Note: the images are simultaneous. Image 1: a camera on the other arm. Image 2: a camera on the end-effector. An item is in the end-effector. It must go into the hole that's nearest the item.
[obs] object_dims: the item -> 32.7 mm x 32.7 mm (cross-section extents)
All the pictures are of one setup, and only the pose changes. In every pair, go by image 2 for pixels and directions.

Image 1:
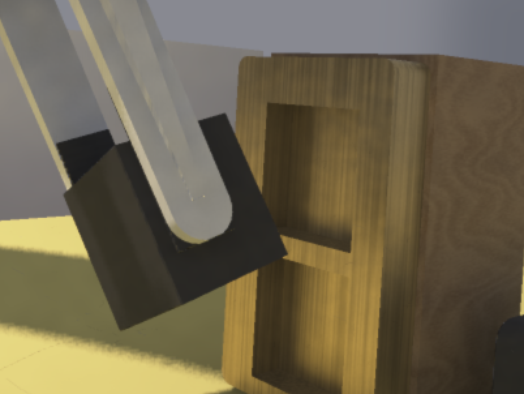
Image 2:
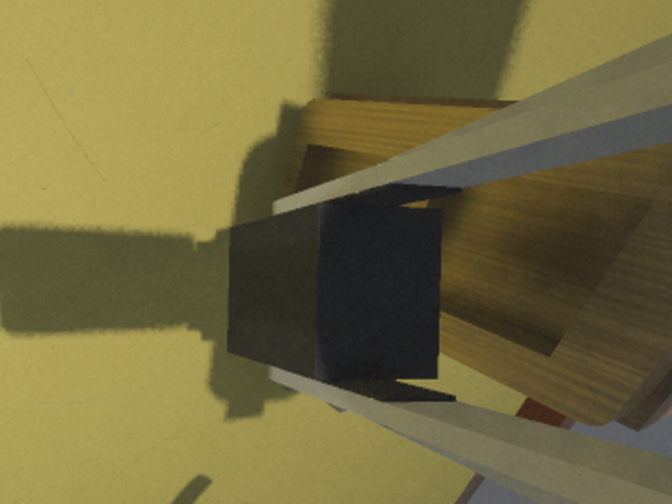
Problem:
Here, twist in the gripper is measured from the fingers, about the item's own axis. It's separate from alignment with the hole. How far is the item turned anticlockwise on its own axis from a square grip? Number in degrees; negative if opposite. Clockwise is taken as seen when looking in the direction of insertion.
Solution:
0.0
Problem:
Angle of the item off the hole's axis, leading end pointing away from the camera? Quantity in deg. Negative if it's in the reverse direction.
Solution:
-12.1
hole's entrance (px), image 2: [492, 254]

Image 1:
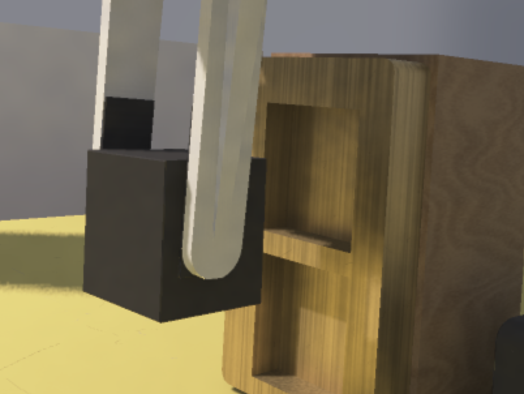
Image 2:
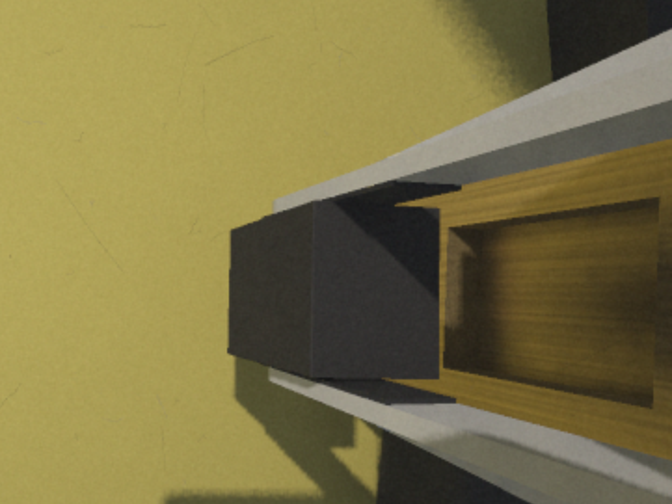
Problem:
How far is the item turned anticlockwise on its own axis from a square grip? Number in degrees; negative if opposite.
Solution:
2.0
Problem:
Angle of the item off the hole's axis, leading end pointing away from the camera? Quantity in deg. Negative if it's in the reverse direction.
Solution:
0.0
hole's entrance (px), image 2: [529, 299]

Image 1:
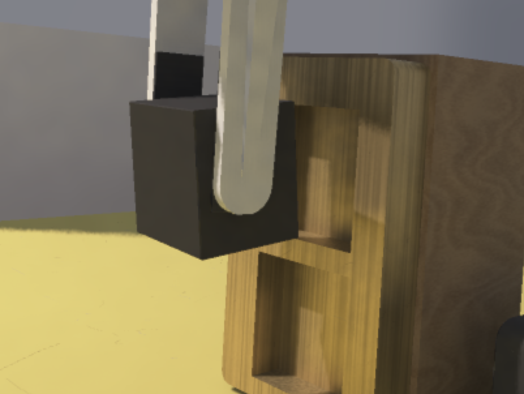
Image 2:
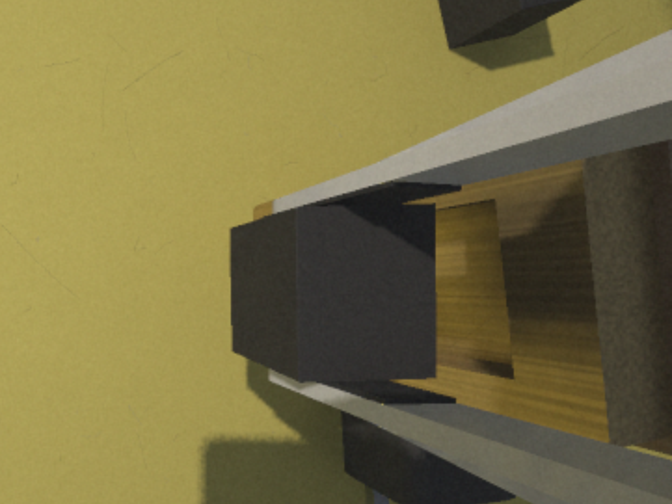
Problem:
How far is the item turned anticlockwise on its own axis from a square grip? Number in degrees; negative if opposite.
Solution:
-1.1
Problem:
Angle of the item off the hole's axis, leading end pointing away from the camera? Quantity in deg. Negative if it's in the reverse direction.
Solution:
-6.0
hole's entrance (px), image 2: [418, 288]

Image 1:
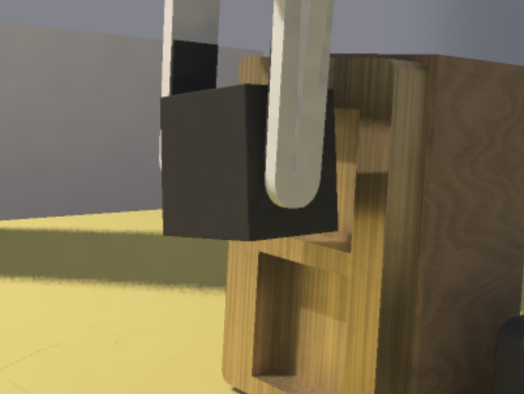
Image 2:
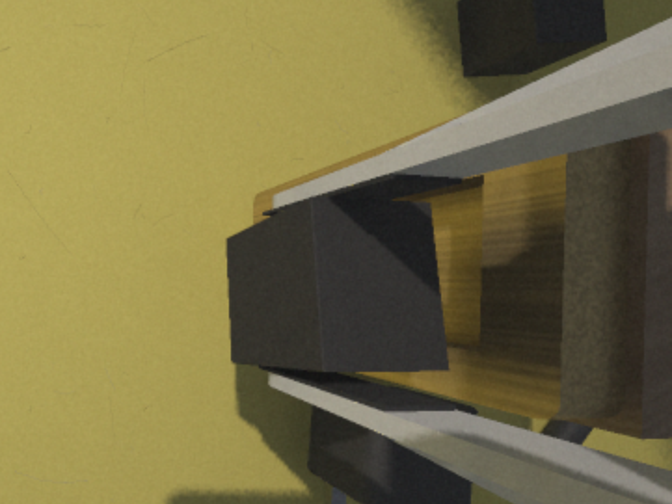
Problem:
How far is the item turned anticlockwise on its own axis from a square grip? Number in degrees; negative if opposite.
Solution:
7.7
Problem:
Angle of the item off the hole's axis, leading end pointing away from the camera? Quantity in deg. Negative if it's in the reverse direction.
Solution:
0.0
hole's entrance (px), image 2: [400, 266]

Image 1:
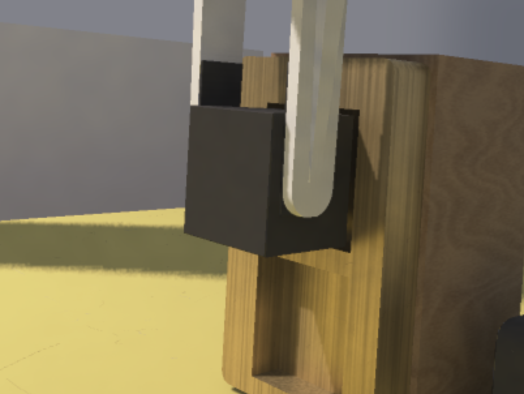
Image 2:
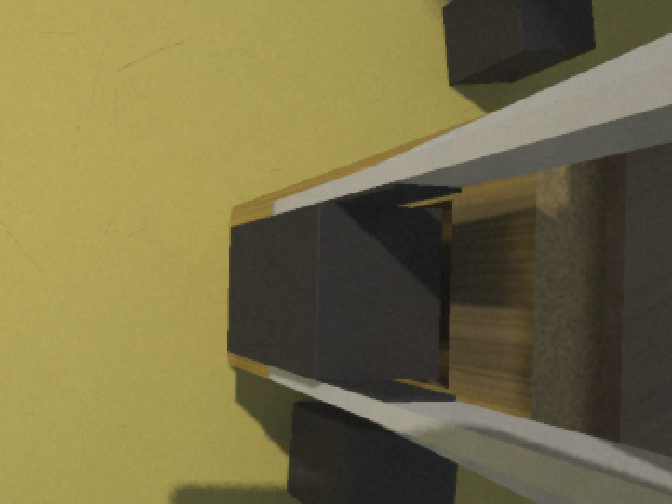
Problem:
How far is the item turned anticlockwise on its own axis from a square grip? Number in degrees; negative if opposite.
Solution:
0.0
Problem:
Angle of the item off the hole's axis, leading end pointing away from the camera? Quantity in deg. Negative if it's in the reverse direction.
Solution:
0.0
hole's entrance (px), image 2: [370, 292]

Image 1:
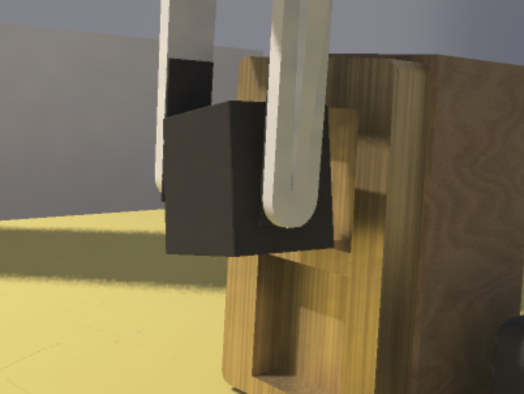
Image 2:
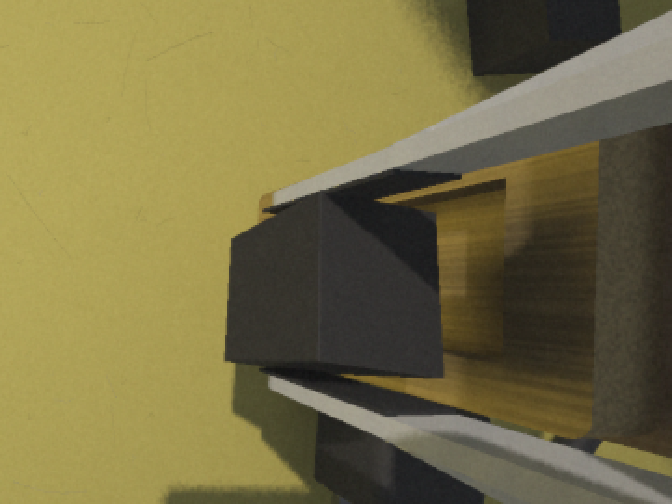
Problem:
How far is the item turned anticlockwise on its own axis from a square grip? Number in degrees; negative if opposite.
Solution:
10.4
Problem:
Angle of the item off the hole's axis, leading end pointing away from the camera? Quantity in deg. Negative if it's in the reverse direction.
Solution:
0.1
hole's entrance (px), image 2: [415, 273]
